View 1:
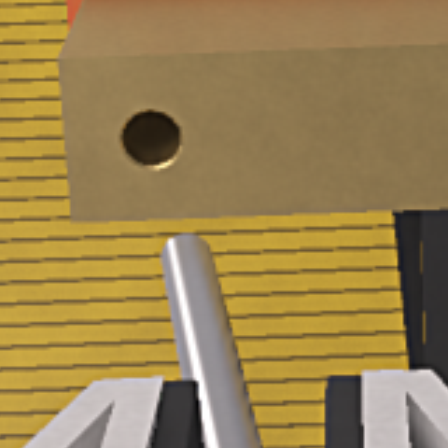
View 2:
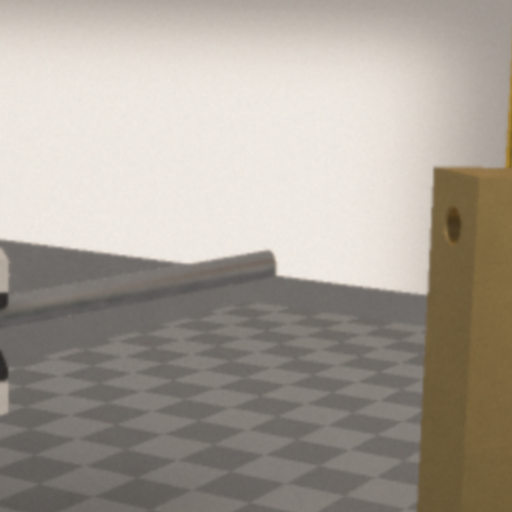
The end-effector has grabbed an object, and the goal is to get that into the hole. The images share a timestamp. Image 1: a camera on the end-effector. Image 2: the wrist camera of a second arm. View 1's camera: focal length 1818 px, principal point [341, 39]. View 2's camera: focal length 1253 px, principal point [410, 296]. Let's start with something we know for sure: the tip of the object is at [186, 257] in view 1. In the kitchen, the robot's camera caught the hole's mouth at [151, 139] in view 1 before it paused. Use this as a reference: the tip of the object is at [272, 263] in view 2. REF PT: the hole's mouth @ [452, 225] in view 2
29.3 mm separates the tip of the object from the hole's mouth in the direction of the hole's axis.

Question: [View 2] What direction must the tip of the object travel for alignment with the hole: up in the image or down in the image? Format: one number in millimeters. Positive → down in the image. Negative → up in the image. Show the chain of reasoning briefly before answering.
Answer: Tip at [272, 263], hole at [452, 225]
Gap along the axis ≈ 29.3 mm
Pushed straight in, it lands at [451, 260]
Its miss has a component of 34.3 px down in the image
Scale that way ≈ 6.37 px/mm
Offset = 34.3 / 6.37 = 5.4 mm
Answer: -5.4
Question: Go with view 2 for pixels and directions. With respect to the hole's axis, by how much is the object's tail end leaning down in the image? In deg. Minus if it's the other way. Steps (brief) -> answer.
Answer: Tip at [272, 263]
30 mm back along its center line: [69, 300]
If it were straight, that would be at [64, 267]
The difference has a component of 32.6 px down in the image
At about 7.2 px/mm, that's 32.6 / 7.2 = 4.5 mm
Its tail end leans asin(4.5 / 30) = 9° that way, so its tip points up in the image
Answer: 9
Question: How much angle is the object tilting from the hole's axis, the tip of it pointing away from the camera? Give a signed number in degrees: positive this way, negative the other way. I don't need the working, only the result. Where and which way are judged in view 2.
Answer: 3
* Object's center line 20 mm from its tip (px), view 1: [207, 351]
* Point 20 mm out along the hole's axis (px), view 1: [132, 220]
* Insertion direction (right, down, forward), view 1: [-0.02, -0.30, 0.95]
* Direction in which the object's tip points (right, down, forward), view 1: [-0.16, -0.22, 0.96]
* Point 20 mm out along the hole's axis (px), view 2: [331, 226]
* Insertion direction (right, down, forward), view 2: [0.92, -0.03, 0.38]
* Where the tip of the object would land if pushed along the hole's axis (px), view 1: [206, 133]
